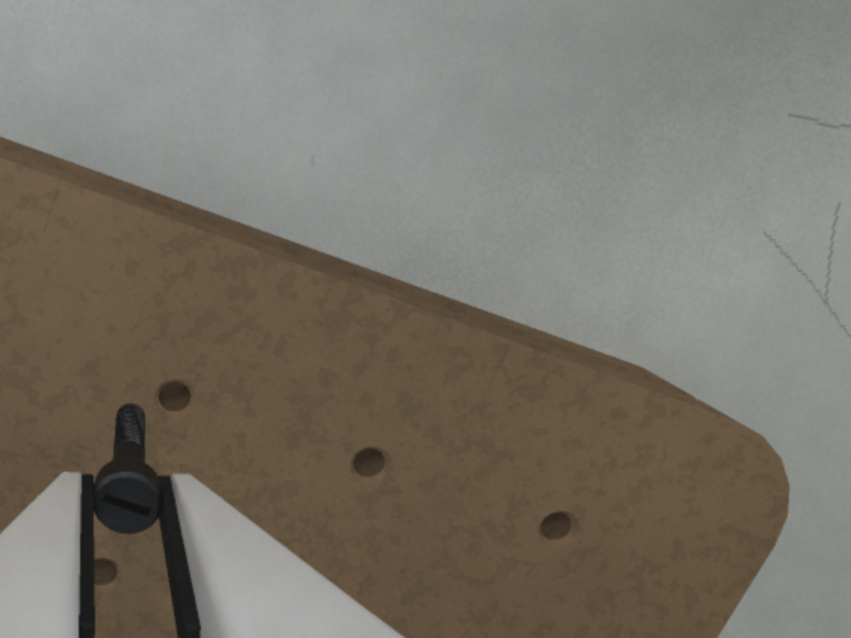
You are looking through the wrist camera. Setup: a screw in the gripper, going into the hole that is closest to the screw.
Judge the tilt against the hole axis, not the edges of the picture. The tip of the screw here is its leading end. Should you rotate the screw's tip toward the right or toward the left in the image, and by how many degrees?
Toward the left, 4.1°

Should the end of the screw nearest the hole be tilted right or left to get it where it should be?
left

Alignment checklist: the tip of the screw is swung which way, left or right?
right

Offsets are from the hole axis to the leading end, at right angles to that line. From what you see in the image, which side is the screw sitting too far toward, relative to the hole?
The left

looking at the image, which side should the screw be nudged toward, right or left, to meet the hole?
right
